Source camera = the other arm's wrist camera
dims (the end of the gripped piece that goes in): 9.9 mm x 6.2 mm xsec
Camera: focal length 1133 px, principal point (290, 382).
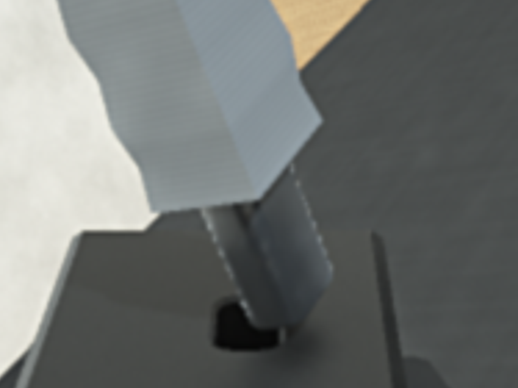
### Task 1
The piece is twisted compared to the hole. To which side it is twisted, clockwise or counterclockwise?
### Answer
Clockwise
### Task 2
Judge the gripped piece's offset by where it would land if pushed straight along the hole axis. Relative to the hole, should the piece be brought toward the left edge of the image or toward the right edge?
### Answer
It should be brought toward the left edge.
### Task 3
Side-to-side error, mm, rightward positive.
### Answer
4.6 mm
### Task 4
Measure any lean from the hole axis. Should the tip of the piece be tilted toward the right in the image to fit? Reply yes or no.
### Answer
no
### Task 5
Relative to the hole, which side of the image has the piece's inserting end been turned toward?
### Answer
Right
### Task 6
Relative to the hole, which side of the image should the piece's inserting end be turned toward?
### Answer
Left
